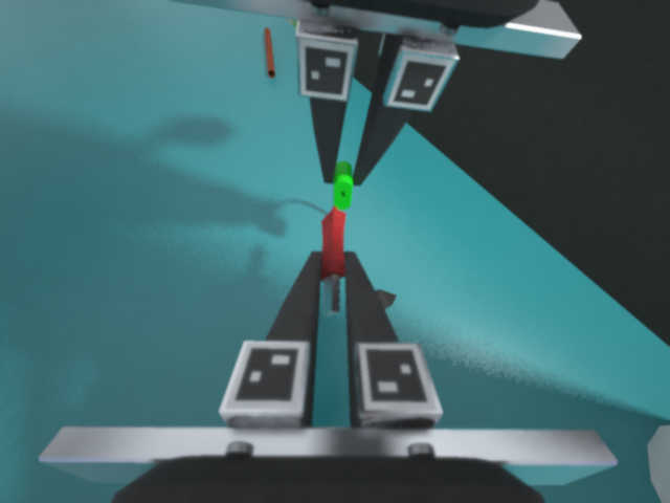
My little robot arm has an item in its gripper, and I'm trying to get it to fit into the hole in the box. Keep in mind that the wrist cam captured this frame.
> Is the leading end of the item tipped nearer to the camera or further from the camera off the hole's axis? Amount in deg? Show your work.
If it were straight, the item would be seen about 50° from end-on
It's seen about 50° from end-on
Its back end leans 50 - 50 = 0°
=> 0 degrees
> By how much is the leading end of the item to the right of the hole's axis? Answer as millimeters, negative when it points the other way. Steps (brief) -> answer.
Leading end at (333, 206), hole at (343, 194)
Gap along the axis ≈ 9.0 mm
Pushed straight in, it lands at (333, 195)
Its miss has a component of 9.2 px to the left
Scale that way ≈ 1.7 px/mm
Offset = 9.2 / 1.7 = 5.4 mm
=> -5.4
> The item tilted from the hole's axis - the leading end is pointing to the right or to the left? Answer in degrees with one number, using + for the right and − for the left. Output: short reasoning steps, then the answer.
Leading end at (333, 206)
50 mm back along its center line: (331, 290)
If it were straight, that would be at (332, 290)
The difference has a component of 0.9 px to the left
At about 2.14 px/mm, that's 0.9 / 2.14 = 0.4 mm
Its back end leans asin(0.4 / 50) = 0° that way
=> 0
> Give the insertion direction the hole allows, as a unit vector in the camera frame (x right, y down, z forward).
[0.01, -0.87, 0.48]
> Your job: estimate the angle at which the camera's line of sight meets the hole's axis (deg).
47
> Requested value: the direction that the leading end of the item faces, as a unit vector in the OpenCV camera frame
[0.02, -0.87, 0.48]
